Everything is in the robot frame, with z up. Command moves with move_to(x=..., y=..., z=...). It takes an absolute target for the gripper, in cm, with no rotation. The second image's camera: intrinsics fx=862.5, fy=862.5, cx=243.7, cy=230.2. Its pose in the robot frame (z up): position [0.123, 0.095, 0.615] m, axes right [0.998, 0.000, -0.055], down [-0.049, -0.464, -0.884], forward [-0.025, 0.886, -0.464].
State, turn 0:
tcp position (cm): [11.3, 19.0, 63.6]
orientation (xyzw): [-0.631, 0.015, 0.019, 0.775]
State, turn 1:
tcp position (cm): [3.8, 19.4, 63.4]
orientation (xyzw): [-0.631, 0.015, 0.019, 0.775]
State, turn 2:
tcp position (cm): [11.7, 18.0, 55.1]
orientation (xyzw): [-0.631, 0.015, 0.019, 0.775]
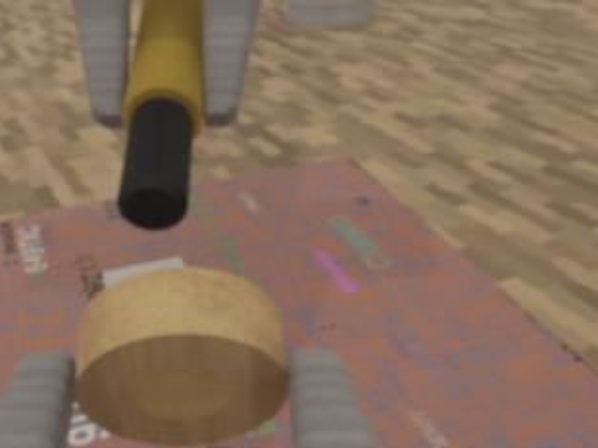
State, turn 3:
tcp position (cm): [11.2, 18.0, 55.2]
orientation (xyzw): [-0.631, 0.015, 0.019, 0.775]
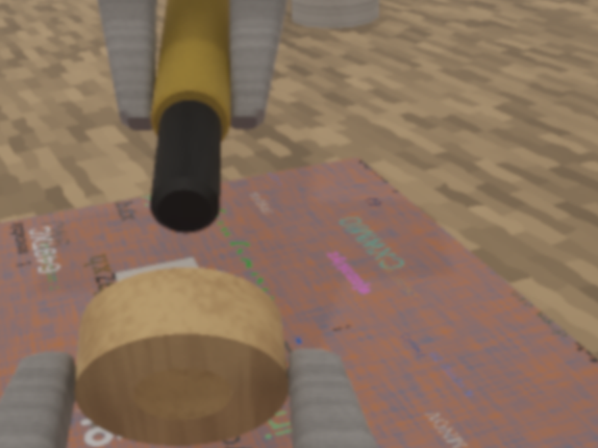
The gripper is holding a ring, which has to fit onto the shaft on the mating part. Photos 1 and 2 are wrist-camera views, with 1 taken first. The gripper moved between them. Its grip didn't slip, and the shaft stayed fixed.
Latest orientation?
[-0.631, 0.015, 0.019, 0.775]
